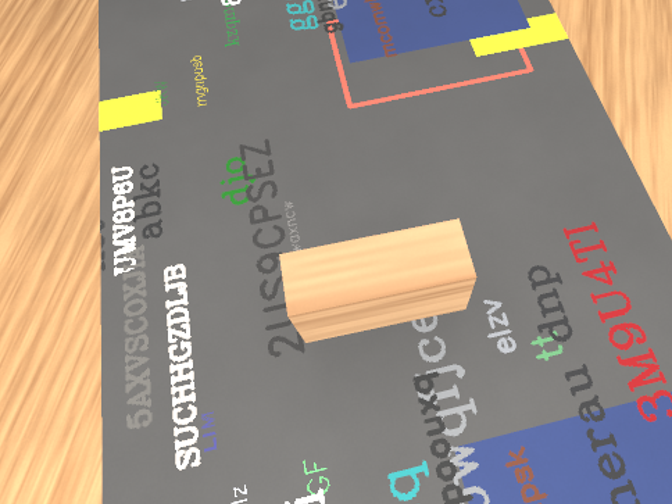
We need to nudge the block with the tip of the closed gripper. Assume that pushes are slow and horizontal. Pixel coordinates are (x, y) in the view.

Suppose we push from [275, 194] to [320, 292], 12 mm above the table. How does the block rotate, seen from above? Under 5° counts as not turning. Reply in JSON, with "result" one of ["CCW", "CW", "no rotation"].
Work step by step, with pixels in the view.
In the view, it goes mostly down.
The center of mass is at [378, 283]. Projected to the push's height, it's at [379, 287].
The push's line passes left of the center of mass.
Pushing down, left of the center of mass, turns it counterclockwise.
Answer: {"result": "CCW"}
